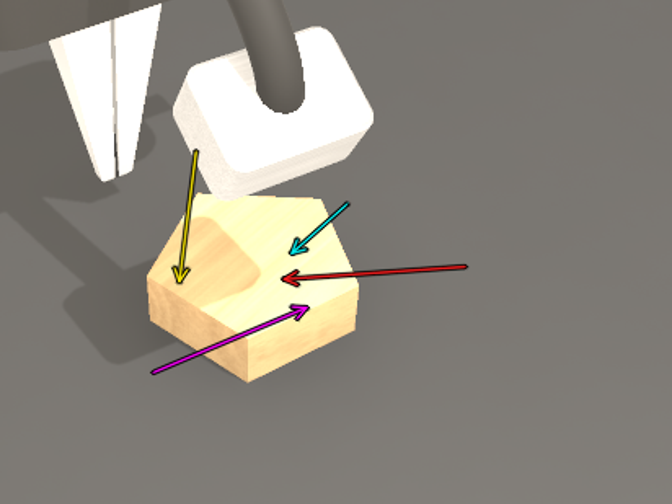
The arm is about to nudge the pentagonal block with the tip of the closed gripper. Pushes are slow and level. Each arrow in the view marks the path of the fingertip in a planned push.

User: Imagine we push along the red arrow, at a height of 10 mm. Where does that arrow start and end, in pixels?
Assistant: From (465, 266) to (284, 279)

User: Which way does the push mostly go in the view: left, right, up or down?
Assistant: left

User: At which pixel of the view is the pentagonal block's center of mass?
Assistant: (253, 279)

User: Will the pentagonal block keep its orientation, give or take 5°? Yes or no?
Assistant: Yes
